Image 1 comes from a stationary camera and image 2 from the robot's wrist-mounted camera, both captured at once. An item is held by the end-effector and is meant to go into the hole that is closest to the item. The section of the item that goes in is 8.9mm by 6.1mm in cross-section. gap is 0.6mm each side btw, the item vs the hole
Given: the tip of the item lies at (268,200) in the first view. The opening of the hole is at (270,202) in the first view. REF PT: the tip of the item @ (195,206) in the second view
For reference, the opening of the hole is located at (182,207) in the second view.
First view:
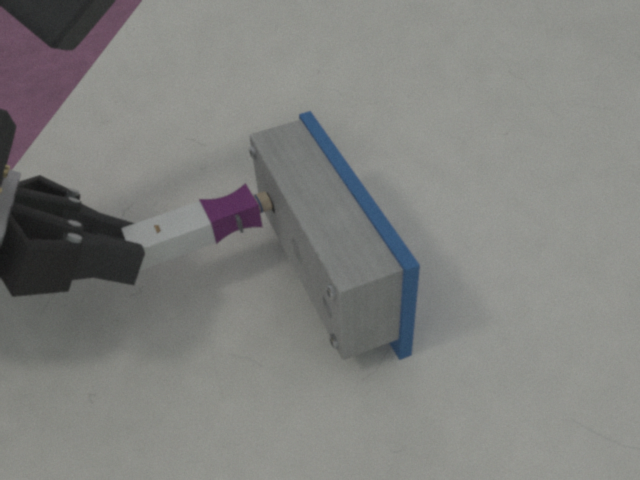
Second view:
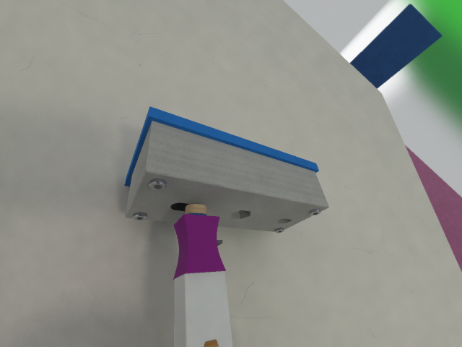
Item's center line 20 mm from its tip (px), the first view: (222,216)
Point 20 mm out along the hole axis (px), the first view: (225,217)
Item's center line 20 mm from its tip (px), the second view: (198,256)
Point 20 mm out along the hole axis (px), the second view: (182,255)
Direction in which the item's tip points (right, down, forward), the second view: [-0.14, -0.84, 0.52]
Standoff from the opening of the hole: 1.8 mm
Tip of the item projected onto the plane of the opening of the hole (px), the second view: (195,203)
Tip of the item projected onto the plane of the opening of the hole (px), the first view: (272,198)

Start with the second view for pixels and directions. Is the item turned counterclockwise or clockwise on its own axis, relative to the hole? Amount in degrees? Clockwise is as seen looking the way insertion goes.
Counterclockwise, 1 degree

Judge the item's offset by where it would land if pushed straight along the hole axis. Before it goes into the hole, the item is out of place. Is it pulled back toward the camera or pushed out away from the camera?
Pulled back

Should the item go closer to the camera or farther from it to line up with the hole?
Farther

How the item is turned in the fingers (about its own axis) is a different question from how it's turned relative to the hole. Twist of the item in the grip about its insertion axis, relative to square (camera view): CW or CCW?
CW

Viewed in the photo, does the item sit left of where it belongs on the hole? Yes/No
No

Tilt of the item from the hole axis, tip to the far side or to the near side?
Near side

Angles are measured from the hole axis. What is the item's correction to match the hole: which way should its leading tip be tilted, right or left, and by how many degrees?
Right, 2 degrees

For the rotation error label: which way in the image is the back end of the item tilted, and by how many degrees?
Right, 2°
